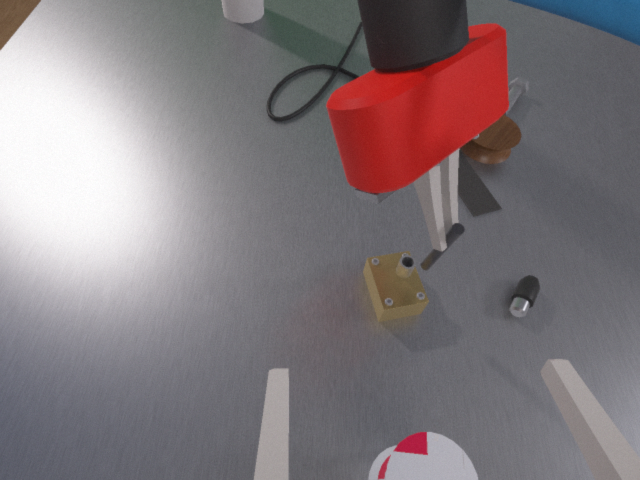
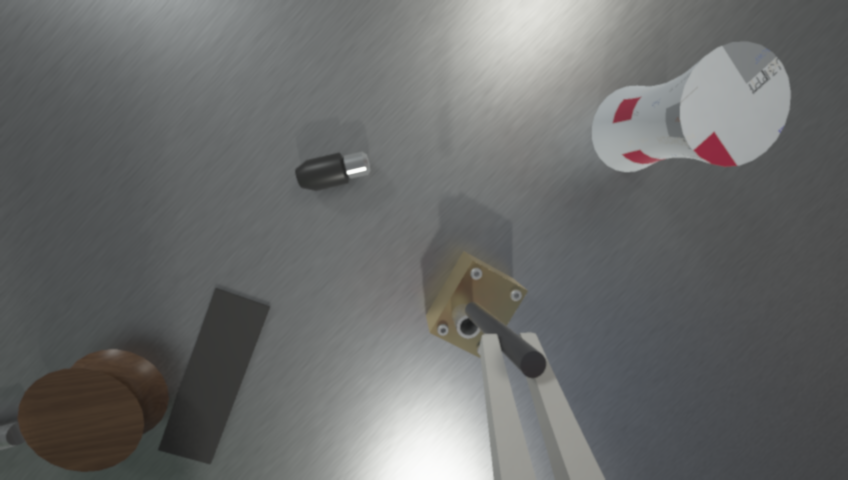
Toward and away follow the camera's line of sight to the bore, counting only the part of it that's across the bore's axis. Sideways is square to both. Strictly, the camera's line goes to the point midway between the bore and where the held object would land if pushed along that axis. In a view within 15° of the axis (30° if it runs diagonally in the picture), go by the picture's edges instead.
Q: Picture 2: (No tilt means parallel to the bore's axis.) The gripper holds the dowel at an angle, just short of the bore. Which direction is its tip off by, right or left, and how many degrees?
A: Left, 6 degrees
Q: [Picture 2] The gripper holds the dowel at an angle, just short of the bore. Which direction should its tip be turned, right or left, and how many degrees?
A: Right, 6 degrees
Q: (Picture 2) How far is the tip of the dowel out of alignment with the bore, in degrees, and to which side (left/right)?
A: 6 degrees, left
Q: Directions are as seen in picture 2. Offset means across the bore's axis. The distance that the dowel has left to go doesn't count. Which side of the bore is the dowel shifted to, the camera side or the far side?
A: The camera side, 12 mm.
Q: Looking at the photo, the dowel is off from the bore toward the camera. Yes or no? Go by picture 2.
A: Yes
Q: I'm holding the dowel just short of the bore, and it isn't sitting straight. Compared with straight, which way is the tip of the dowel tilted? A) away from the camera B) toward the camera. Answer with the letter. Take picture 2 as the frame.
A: A
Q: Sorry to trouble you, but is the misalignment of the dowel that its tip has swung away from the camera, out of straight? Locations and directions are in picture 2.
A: Yes
